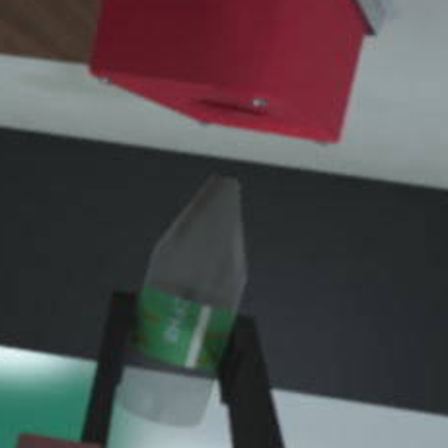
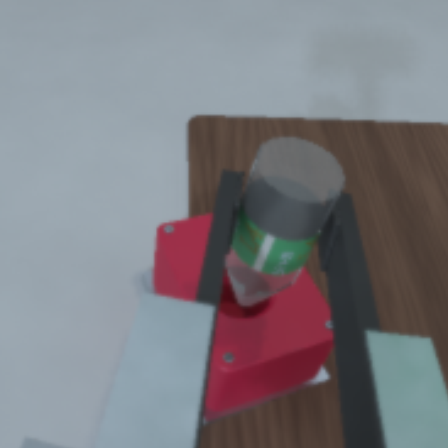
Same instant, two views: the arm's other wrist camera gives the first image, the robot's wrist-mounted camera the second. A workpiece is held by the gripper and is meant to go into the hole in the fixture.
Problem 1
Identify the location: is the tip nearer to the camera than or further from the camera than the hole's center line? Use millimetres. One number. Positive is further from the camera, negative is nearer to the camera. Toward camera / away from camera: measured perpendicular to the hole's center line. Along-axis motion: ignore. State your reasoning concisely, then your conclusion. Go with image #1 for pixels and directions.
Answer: Image #1: tip at (225, 177), hole at (234, 112)
Image #2: tip at (245, 298), hole at (240, 288)
Let g be the gap along the axis, d the offset away from image #1's camera, and s the offset to the right in image #1
s ≈ 1.6 mm
In image #1 it looks 17.7 mm out along the axis: 0.99 g + 0.12 d = 17.7
In image #2 it looks -3.3 mm out along the axis: 0.61 g + 0.78 d - 0.18 s = -3.3
Solving: g = 20.3 mm, d = -19.7 mm
Answer: -19.7

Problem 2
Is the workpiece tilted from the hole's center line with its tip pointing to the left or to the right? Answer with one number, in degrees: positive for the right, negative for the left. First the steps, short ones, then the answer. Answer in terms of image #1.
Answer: Tip at (225, 177)
50 mm back along its center line: (175, 346)
If it were straight, that would be at (188, 349)
The difference has a component of 13.1 px to the left
At about 3.49 px/mm, that's 13.1 / 3.49 = 3.8 mm
Its tail end leans asin(3.8 / 50) = 4° that way, so its tip points to the right
Answer: +4

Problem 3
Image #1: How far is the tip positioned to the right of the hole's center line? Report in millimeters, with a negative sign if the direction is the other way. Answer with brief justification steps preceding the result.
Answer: Tip at (225, 177), hole at (234, 112)
Gap along the axis ≈ 20.2 mm
Pushed straight in, it lands at (241, 104)
Its miss has a component of 5.4 px to the right
Scale that way ≈ 3.46 px/mm
Offset = 5.4 / 3.46 = 1.6 mm
Answer: +1.6
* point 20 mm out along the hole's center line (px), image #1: (220, 177)
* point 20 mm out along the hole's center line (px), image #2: (248, 258)
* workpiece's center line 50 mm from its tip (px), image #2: (283, 210)
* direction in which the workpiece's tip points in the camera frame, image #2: [-0.28, 0.75, 0.60]
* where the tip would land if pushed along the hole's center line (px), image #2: (237, 327)

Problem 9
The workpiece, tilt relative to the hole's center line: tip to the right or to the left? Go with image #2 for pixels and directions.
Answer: left

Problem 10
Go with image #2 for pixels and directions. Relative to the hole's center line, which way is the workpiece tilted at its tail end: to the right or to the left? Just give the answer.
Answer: right

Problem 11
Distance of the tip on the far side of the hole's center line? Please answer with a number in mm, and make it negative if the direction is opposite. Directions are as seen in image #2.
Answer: -19.5

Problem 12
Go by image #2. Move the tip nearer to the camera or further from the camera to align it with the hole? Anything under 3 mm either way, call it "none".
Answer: further
